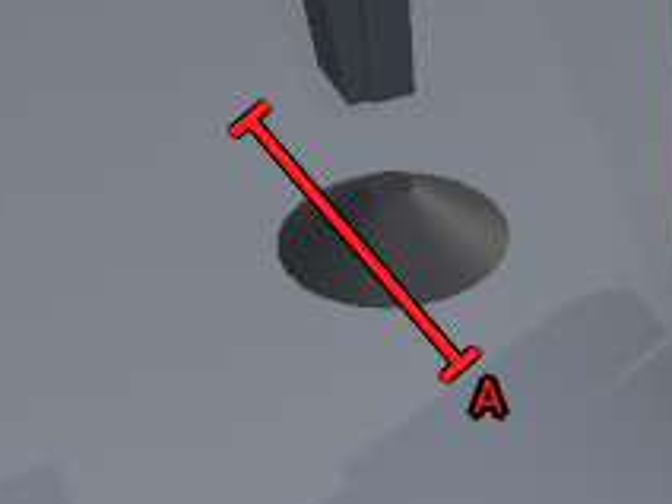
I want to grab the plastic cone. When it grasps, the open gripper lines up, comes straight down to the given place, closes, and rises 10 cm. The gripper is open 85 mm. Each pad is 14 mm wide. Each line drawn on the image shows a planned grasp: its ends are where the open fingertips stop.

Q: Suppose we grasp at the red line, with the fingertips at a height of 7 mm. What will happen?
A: It slips out of the fingers as they lift.
